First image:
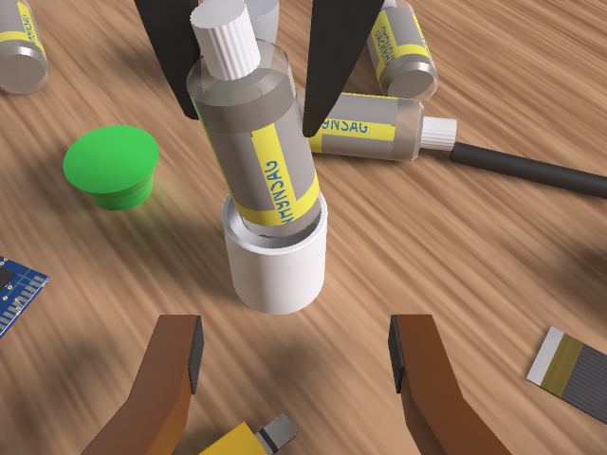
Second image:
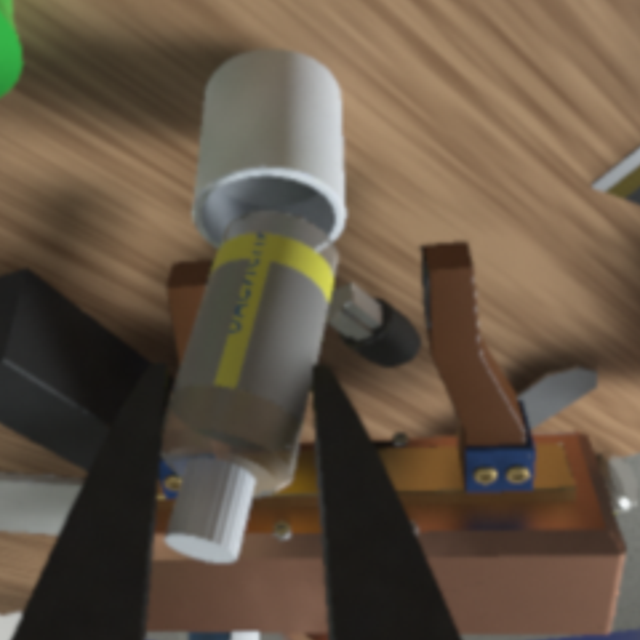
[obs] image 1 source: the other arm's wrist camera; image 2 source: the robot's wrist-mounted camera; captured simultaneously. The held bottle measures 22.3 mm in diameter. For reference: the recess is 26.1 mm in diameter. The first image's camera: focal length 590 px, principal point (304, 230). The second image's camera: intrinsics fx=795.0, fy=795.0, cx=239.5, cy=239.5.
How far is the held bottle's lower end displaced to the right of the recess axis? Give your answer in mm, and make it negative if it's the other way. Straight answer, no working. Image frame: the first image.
2.2
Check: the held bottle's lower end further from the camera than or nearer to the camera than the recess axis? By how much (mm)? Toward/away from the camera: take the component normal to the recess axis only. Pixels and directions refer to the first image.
2.9 mm nearer
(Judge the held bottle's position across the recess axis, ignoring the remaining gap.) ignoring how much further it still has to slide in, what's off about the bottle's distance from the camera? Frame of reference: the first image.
it's too close
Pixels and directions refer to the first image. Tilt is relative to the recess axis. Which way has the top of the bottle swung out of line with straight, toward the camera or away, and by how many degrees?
Away from the camera, 3°
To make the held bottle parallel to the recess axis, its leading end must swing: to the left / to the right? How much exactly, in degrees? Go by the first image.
10° left
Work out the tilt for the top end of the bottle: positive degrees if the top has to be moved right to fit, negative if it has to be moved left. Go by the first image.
+10°
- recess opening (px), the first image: (274, 210)
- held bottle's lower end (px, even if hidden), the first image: (282, 210)
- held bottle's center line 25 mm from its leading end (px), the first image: (260, 142)
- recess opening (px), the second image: (268, 219)
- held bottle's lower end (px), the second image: (281, 241)
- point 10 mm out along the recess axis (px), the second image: (266, 262)
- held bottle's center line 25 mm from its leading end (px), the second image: (252, 352)
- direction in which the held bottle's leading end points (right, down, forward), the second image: [0.24, -0.77, 0.59]
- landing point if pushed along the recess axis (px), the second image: (282, 227)
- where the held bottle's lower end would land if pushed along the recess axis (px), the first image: (282, 217)
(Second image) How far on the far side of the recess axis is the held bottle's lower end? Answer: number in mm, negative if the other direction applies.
2.3
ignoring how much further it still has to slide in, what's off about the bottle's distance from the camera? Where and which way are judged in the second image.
it's too far
